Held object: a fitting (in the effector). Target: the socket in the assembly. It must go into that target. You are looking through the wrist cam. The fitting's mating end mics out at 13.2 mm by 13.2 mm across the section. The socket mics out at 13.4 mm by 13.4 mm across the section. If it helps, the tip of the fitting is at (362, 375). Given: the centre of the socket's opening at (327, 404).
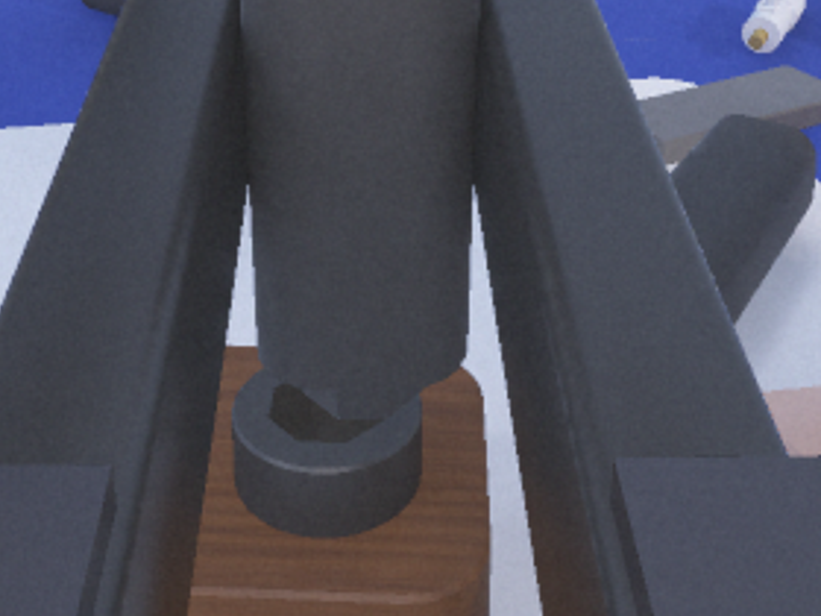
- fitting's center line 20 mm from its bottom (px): (361, 224)
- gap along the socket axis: 11 mm
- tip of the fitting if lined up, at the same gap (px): (326, 326)
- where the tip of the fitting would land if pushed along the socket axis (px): (363, 457)

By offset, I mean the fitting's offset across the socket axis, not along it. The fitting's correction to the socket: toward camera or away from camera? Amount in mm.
Away from camera, 9 mm.

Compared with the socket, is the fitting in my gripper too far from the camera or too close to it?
It's too close to the camera.

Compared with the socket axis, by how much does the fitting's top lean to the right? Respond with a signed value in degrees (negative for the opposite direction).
-0.2

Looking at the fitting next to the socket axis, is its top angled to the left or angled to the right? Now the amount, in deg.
left, 0.2°

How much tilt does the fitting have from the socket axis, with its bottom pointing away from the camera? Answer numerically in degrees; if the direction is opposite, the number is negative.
+7.0

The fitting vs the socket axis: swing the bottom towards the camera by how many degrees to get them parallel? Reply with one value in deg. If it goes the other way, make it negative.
+7.0
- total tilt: 7.0°
